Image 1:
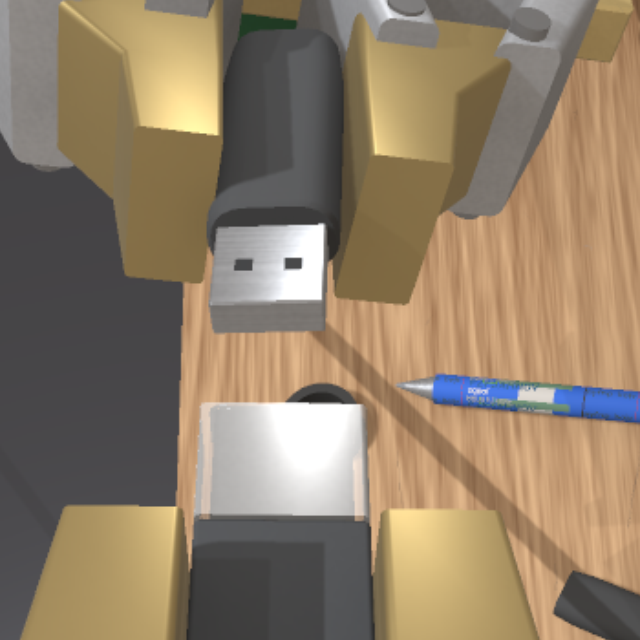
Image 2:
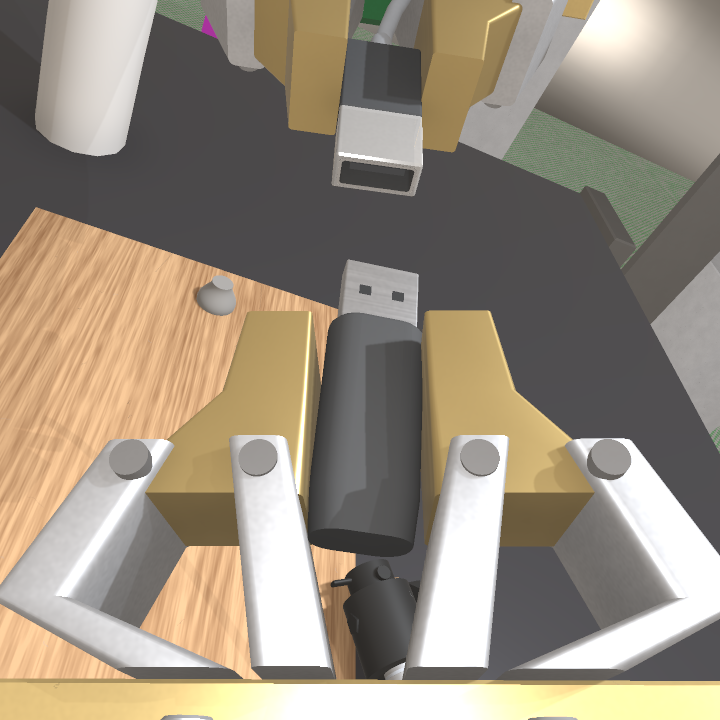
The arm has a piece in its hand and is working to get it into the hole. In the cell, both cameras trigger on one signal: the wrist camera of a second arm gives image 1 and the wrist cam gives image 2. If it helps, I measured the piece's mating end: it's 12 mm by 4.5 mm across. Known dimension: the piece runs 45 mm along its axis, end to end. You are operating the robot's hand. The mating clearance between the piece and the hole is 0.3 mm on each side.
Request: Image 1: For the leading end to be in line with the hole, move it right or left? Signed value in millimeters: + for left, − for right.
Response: -1.7

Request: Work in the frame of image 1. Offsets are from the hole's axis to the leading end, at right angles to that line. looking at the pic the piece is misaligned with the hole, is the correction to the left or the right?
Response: to the right

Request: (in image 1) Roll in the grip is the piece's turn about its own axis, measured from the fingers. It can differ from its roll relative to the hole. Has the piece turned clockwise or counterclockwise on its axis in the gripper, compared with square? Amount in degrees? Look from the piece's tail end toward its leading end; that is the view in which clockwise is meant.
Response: clockwise, 13°

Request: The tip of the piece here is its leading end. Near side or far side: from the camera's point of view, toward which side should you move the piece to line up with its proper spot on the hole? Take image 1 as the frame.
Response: Near side

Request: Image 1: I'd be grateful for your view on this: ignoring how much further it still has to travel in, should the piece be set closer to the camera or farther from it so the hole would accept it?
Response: closer

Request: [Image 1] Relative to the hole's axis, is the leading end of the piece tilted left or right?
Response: left

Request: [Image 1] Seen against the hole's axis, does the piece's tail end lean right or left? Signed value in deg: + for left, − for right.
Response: -2

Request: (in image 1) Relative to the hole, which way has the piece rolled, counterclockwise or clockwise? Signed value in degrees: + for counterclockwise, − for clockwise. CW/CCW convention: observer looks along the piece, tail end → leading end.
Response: -5

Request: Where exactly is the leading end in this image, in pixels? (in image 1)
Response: [267, 318]

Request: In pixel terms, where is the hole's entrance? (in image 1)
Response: [283, 427]

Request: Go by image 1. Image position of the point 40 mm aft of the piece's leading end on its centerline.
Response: [284, 86]

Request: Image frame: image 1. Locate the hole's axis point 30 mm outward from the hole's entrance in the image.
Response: [285, 213]

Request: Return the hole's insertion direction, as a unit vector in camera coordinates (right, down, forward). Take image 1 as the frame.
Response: [-0.01, 0.84, -0.55]

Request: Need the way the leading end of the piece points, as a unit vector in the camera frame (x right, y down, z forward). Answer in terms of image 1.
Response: [-0.05, 0.83, -0.55]

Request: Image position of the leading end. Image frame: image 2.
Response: [380, 274]

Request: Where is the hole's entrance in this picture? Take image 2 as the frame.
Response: [376, 176]

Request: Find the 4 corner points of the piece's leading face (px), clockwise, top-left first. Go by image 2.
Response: [347, 258], [419, 273], [411, 289], [341, 275]

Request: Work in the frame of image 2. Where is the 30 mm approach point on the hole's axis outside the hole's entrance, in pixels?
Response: [371, 314]

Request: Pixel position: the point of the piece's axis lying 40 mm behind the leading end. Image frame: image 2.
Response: [362, 506]

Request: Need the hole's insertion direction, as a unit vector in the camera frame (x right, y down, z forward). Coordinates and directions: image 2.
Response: [0.04, -0.84, 0.54]

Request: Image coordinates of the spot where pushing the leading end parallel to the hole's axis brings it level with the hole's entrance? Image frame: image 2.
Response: [382, 195]

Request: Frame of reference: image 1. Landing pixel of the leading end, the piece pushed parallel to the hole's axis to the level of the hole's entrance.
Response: [264, 455]
